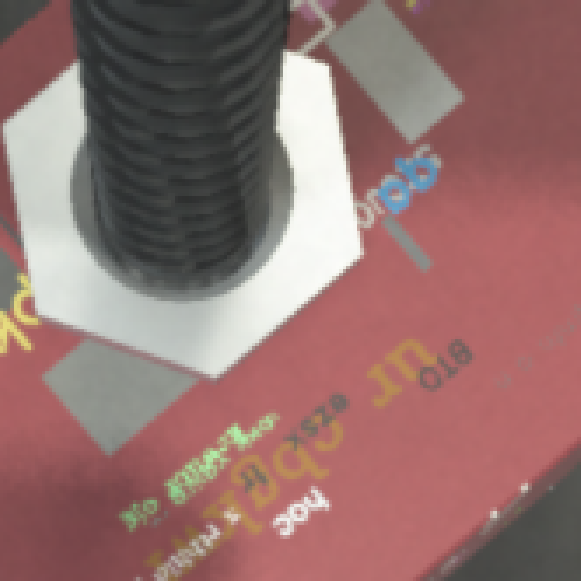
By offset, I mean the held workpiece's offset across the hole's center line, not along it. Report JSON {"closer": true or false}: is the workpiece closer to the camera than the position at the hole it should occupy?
{"closer": true}
